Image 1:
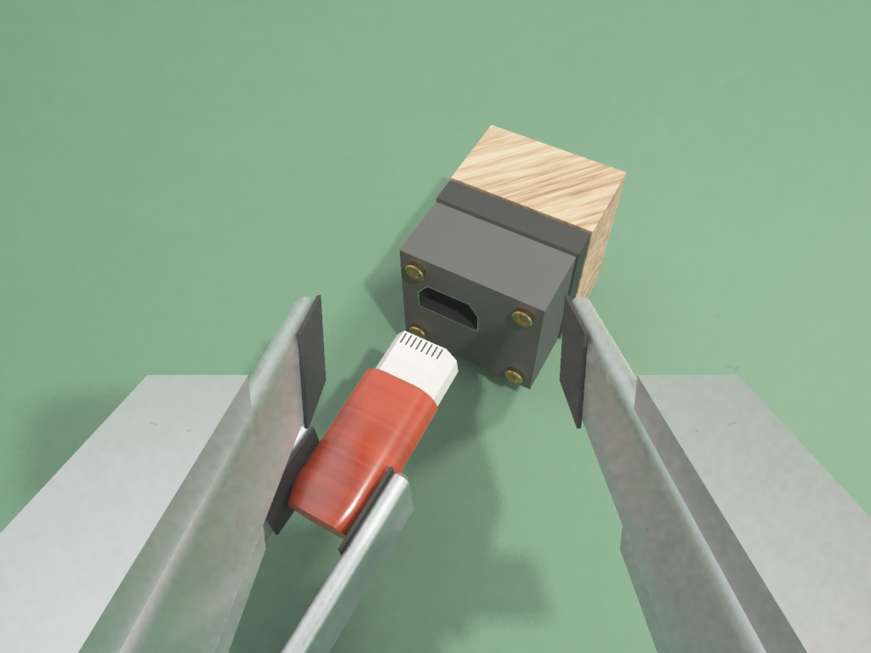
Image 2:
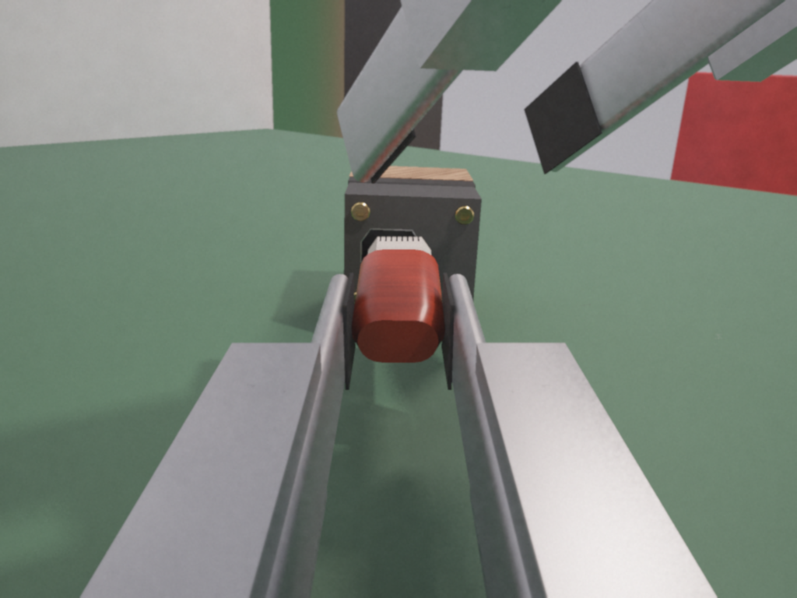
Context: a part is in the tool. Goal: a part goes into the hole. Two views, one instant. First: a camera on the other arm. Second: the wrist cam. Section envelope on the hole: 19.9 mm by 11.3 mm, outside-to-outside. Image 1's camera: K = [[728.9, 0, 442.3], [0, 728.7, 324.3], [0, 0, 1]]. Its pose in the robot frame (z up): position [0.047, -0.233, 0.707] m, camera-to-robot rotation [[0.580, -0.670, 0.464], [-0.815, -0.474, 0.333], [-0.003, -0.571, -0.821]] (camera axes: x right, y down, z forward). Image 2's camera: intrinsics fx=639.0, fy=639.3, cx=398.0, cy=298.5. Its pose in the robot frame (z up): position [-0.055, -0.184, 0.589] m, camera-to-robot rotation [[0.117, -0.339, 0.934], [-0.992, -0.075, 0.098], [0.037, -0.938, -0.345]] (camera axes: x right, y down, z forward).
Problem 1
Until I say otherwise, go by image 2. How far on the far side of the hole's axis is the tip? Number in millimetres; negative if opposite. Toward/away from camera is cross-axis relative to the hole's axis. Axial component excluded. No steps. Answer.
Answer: -2.8
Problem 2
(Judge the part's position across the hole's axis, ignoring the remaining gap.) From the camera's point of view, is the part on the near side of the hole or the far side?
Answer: The near side.
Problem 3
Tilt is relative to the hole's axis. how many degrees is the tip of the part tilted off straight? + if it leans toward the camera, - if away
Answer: +5.8°
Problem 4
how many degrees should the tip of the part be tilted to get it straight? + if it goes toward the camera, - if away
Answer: -5.8°
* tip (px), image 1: [427, 348]
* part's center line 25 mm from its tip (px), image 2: [398, 286]
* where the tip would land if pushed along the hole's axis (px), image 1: [456, 305]
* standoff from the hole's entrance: 17.6 mm
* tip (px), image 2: [399, 252]
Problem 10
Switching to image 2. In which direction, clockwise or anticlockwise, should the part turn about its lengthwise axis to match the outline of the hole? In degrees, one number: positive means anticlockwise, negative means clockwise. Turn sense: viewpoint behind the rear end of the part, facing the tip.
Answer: -2.1
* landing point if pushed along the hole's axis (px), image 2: [399, 238]
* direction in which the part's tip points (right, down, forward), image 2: [0.01, -0.44, 0.90]
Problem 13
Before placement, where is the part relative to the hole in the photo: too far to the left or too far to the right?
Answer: It's too far to the right.
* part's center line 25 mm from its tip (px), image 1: [381, 421]
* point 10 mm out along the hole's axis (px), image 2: [390, 254]
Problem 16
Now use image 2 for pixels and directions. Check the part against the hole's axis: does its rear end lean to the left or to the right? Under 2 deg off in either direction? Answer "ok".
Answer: ok
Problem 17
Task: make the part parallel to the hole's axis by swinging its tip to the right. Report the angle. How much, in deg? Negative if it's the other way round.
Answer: -0.4
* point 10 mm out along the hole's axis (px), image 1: [431, 331]
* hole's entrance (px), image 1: [448, 307]
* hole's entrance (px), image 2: [390, 246]
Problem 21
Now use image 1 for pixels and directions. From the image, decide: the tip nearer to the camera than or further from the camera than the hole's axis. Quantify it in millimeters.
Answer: 3.6 mm nearer
